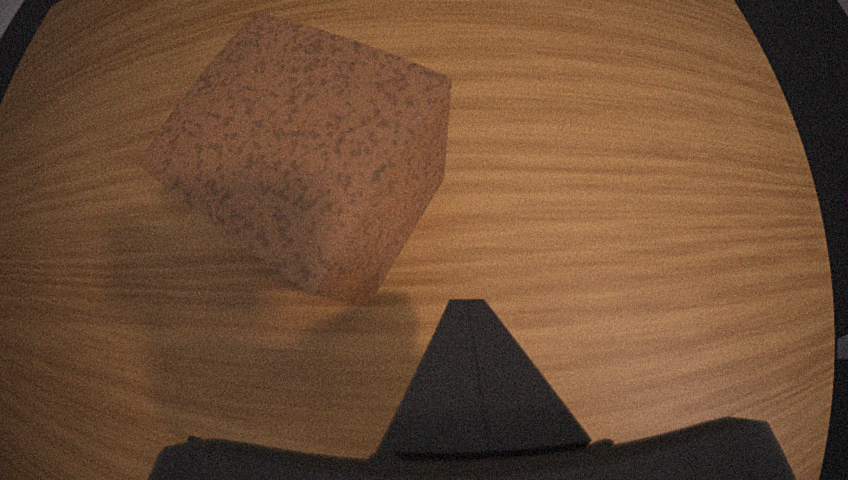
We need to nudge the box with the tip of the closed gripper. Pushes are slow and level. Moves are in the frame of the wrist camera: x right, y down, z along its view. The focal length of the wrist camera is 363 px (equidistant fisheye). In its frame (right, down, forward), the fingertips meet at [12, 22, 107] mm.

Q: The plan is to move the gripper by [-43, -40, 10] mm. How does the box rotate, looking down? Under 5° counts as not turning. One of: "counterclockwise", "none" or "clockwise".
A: none

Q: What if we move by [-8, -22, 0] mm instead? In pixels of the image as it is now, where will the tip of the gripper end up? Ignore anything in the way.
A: [438, 239]

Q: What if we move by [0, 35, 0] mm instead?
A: [462, 418]

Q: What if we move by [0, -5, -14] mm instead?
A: [471, 306]

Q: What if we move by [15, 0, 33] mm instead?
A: [494, 296]
